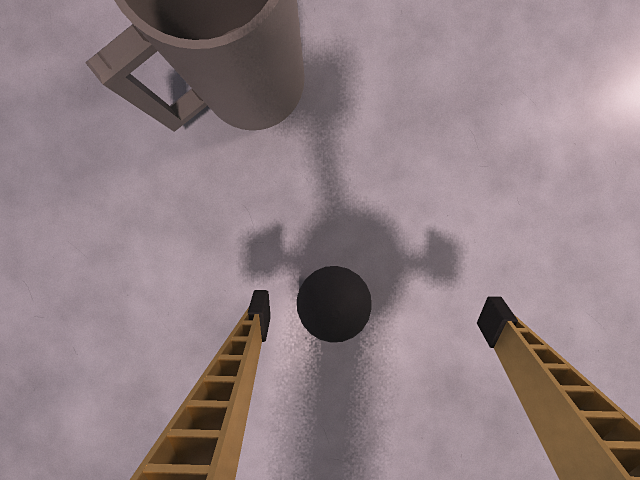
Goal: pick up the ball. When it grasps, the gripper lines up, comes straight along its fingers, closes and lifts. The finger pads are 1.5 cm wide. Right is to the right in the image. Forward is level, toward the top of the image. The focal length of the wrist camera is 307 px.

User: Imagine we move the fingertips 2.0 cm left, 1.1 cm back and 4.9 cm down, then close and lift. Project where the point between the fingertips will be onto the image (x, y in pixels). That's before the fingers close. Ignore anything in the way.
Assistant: (329, 303)

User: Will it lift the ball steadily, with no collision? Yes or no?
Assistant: Yes

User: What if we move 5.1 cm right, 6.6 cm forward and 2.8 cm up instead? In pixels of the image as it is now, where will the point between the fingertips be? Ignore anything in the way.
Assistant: (524, 152)

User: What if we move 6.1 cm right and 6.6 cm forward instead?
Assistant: (506, 167)

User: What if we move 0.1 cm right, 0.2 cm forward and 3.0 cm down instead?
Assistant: (367, 291)
